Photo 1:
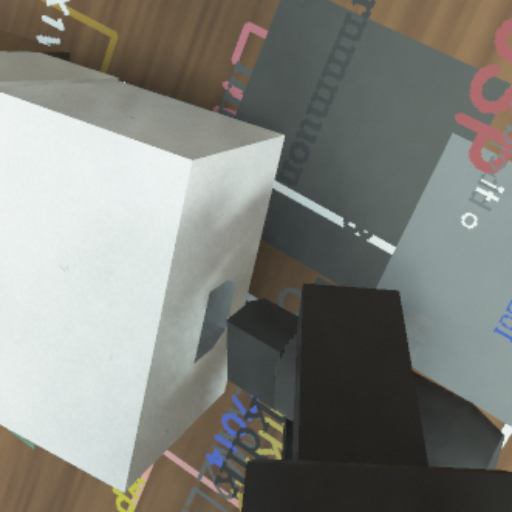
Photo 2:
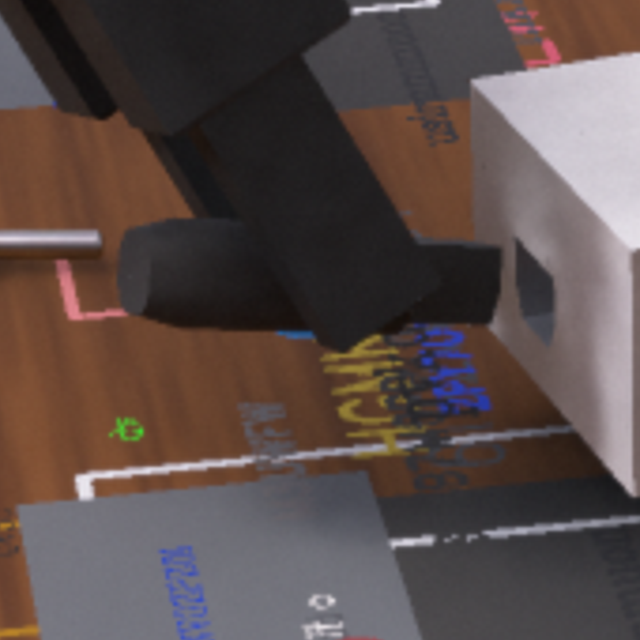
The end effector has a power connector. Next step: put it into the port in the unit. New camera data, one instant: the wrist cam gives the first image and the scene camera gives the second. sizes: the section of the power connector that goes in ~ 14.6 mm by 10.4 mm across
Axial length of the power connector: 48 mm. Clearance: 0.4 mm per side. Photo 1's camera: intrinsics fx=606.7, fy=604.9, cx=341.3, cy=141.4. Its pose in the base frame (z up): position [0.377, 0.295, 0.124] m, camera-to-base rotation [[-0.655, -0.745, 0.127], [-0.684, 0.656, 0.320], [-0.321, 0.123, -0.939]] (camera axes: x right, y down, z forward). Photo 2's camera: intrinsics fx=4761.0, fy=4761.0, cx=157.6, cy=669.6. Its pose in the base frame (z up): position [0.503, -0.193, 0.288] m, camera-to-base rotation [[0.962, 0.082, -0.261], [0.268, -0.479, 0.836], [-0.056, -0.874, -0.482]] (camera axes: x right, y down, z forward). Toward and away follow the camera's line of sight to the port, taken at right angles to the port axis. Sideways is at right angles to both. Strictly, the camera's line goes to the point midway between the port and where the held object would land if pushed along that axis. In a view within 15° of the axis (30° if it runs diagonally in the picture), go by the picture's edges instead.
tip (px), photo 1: (245, 333)
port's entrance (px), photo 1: (216, 316)
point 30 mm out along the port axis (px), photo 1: (357, 377)
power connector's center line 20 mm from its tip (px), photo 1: (333, 386)
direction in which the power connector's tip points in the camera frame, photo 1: [-0.83, -0.30, 0.47]
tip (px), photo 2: (480, 282)
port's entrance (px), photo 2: (534, 295)
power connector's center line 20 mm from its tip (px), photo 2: (337, 278)
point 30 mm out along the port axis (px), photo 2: (319, 332)
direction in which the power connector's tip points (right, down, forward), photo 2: [0.95, 0.00, 0.32]
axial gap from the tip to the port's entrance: 8.2 mm
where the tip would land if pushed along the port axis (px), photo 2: (538, 272)
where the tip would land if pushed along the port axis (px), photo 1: (207, 317)
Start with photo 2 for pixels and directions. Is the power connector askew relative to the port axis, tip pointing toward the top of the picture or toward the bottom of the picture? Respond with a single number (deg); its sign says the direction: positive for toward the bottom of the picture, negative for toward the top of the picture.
+10.6
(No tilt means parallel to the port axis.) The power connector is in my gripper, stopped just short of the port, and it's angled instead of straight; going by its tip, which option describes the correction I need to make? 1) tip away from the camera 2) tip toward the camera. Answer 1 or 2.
2
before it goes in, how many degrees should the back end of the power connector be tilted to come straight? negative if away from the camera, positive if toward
-5.9°
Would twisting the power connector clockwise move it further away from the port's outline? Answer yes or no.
No
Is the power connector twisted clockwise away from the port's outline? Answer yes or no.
No
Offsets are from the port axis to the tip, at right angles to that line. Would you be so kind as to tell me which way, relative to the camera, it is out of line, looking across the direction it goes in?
Toward the camera
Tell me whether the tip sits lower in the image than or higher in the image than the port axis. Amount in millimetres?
2.9 mm higher
